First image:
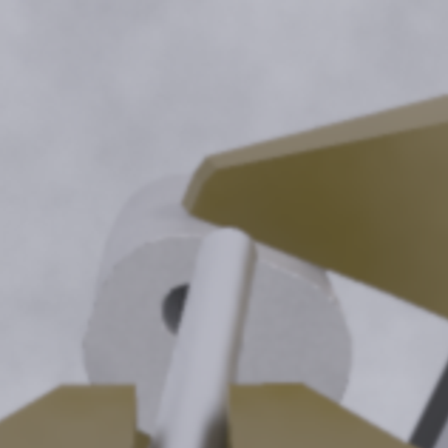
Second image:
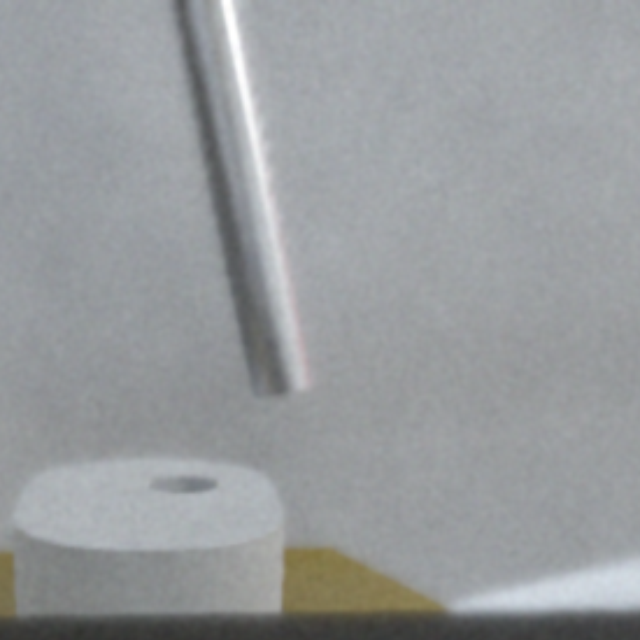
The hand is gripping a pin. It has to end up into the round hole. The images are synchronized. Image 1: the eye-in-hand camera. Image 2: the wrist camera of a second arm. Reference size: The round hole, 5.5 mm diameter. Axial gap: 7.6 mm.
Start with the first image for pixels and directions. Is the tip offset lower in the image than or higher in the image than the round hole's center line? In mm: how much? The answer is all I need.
7.0 mm higher
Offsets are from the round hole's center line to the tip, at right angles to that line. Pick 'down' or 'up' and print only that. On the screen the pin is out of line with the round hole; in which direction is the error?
up
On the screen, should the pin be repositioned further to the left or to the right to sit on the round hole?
It should be repositioned further to the left.
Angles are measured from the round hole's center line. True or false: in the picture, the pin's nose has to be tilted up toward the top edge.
False
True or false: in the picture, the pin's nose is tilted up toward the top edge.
True
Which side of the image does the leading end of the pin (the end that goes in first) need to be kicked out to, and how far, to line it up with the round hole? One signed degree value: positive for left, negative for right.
7°
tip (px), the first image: (228, 256)
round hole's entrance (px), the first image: (190, 313)
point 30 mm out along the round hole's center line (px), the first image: (193, 415)
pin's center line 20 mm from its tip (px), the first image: (205, 364)
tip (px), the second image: (283, 388)
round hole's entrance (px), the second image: (182, 483)
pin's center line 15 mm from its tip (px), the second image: (242, 189)
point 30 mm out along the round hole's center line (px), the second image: (183, 73)
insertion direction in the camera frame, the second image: [0.00, 0.94, 0.35]
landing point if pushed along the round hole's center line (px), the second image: (280, 483)
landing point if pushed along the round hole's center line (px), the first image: (225, 238)
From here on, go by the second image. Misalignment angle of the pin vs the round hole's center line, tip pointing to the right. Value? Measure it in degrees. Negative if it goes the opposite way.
13
